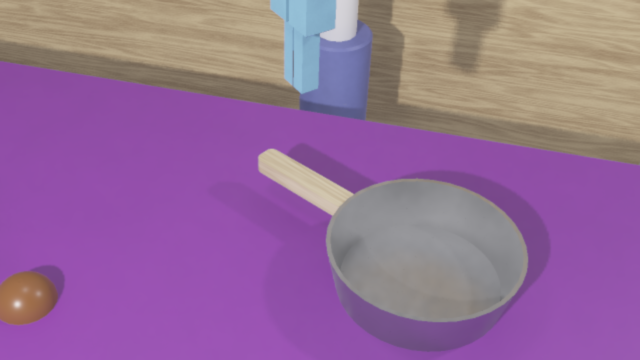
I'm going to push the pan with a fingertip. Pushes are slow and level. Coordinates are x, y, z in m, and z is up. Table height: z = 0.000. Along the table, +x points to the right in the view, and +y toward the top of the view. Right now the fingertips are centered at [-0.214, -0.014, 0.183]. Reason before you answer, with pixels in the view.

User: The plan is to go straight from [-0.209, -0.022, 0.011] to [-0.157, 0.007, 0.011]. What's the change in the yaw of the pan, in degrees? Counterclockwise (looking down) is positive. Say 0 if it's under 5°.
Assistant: Center of mass: [415, 266]
Path: [303, 256] to [361, 234]
Looking along the push, its line passes 0.059 m left of the center of mass.
Pushing on the left turns it clockwise.
Answer: -23
